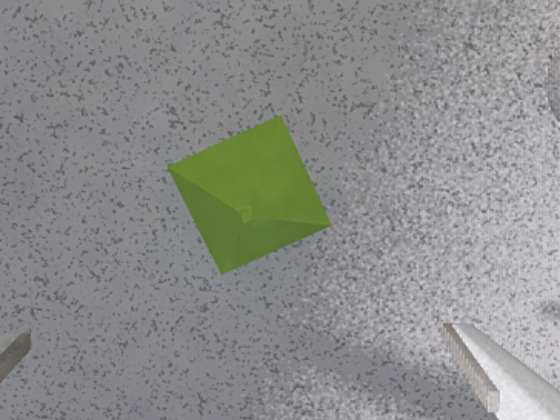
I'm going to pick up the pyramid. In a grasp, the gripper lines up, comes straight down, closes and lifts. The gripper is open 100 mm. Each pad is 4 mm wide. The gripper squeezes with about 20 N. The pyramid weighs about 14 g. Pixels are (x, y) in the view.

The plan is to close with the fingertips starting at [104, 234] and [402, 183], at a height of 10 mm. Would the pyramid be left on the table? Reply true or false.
true
